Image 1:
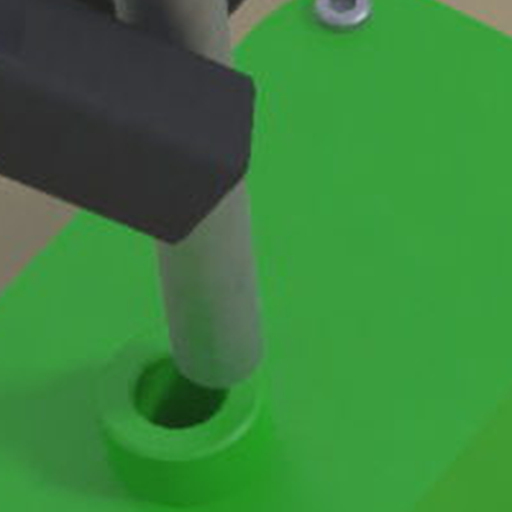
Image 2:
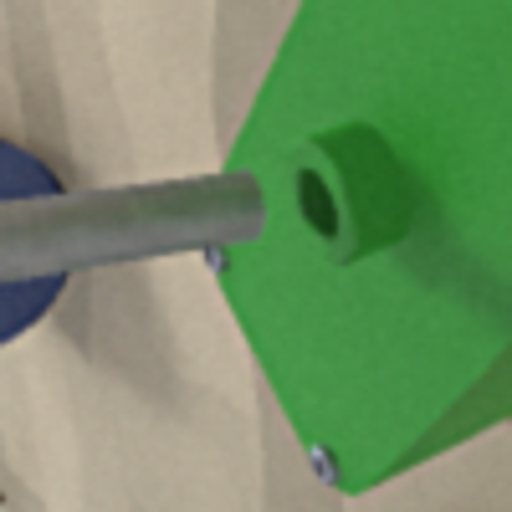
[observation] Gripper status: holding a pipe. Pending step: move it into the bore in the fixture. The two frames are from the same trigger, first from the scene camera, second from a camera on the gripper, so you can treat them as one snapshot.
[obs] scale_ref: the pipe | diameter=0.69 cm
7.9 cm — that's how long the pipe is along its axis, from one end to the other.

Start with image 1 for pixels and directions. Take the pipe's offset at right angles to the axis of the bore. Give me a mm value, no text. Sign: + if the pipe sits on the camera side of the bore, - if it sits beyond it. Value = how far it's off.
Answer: 0.9
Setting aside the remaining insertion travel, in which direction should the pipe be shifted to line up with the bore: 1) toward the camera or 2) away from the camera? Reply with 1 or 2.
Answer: 2
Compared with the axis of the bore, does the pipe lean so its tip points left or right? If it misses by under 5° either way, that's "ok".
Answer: ok
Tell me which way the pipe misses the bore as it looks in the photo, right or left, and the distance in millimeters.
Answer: Right, 3.4 millimeters
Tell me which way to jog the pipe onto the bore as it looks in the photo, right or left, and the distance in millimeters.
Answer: Left, 3.4 millimeters
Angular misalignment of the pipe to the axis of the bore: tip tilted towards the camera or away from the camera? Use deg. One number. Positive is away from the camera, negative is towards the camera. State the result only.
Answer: 12
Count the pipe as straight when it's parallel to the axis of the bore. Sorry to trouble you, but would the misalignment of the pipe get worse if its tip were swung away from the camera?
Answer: Yes
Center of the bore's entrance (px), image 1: (179, 388)
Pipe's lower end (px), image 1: (218, 346)
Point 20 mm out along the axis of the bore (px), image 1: (147, 223)
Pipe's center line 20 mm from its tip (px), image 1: (201, 223)
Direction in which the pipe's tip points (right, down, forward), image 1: [-0.07, 0.40, 0.91]
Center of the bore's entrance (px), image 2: (316, 204)
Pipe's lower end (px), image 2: (247, 205)
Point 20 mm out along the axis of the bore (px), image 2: (126, 278)
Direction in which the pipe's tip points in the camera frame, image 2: [0.83, -0.08, 0.55]
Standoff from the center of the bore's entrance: 5.5 mm
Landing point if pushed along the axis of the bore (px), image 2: (296, 186)
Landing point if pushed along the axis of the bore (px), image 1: (225, 389)
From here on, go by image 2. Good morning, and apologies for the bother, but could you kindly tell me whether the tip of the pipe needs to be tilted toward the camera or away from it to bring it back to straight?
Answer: Toward
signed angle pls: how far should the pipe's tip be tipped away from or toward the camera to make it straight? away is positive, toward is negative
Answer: -5°
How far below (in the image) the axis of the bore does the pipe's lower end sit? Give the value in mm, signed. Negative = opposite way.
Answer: -2.3
